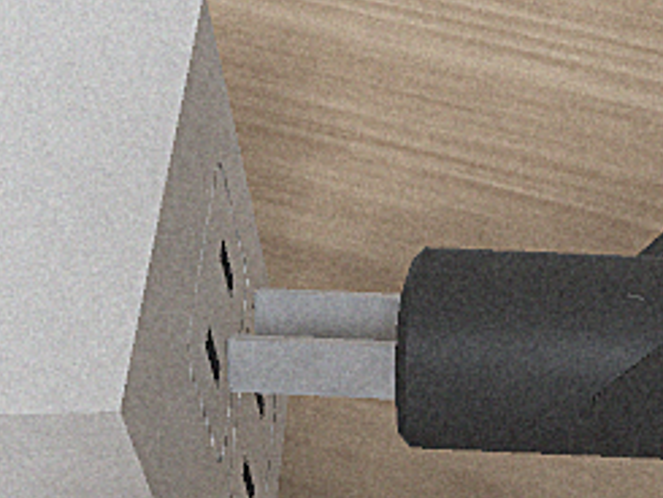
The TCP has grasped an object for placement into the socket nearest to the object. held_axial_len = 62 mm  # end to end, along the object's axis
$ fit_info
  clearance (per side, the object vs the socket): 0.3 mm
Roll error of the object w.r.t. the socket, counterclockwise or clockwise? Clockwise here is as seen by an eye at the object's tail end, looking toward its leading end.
clockwise
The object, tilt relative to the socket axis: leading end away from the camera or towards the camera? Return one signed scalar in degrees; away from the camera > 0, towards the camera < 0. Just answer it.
2.9
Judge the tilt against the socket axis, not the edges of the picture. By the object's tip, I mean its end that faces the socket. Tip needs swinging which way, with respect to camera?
Toward the camera.
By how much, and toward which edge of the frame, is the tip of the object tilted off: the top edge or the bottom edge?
3.7° toward the top edge
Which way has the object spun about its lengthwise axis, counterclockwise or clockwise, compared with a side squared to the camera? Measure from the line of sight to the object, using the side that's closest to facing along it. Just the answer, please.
counterclockwise
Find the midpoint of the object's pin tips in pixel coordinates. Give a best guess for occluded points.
[242, 337]
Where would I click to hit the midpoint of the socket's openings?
[220, 311]
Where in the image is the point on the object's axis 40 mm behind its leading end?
[593, 353]
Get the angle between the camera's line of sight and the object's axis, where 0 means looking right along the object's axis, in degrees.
76.5 degrees
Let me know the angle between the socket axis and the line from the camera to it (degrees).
78.5 degrees
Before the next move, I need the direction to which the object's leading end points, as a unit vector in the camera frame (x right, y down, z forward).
[-1.00, -0.04, 0.02]
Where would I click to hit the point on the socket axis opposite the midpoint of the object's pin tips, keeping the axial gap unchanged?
[240, 311]
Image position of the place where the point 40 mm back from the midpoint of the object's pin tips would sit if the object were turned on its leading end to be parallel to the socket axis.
[592, 330]
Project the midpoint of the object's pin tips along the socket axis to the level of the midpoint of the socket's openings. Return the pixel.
[222, 338]
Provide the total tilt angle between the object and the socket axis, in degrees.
4.7 degrees
